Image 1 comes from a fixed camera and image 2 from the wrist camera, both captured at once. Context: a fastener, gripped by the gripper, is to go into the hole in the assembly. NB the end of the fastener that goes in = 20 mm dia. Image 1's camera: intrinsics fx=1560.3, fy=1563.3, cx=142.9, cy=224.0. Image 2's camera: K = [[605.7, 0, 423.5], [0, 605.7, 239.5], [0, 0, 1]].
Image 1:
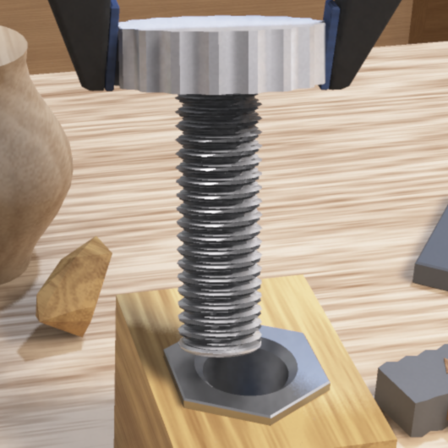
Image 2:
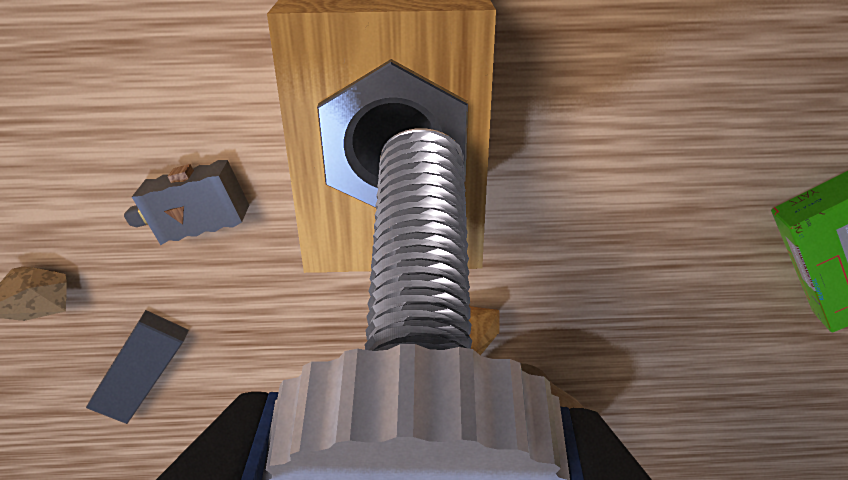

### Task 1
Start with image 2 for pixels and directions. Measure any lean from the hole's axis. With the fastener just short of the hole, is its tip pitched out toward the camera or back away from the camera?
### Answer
Out toward the camera
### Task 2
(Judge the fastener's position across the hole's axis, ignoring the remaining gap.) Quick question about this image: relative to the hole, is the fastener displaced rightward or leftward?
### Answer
It's displaced rightward.
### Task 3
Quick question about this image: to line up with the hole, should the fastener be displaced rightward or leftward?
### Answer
It should be displaced leftward.
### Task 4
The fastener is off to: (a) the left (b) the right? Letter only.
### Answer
b
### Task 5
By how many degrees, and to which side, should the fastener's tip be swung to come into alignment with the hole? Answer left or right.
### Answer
2.0 degrees, left
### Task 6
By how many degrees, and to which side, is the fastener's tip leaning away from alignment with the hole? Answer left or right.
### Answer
2.0 degrees, right
